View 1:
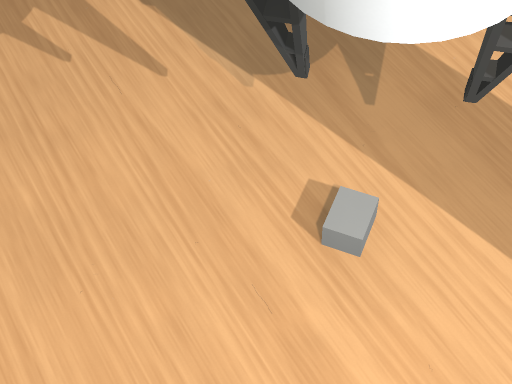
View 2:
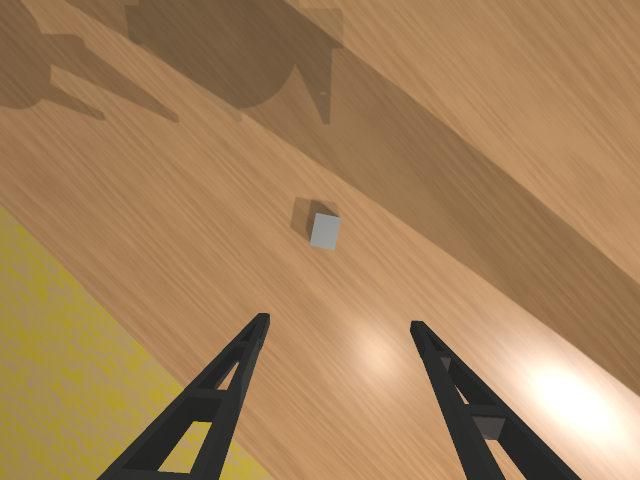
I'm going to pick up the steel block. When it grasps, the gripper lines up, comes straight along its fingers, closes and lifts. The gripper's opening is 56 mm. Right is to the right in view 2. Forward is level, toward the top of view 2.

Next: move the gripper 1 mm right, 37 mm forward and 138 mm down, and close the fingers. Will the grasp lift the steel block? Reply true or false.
true
